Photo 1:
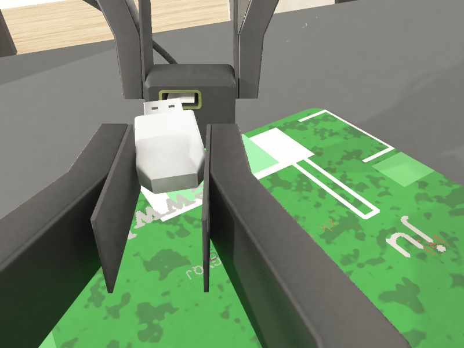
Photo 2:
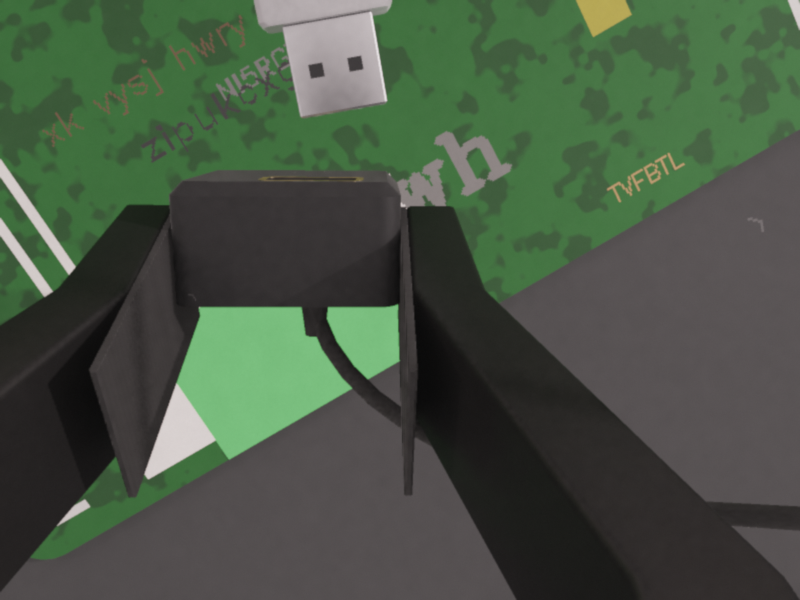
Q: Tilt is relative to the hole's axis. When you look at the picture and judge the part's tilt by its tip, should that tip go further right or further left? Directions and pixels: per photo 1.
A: The tip should go further right.

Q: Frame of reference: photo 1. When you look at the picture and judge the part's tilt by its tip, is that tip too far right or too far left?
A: The tip is too far left.

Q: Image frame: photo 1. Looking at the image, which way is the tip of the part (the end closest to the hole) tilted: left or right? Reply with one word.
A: left

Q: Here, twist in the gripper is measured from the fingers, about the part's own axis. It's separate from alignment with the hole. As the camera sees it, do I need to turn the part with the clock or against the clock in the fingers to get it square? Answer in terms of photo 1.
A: with

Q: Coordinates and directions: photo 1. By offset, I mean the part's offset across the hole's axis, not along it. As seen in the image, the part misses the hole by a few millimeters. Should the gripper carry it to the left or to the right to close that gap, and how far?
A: To the right, 5.2 mm
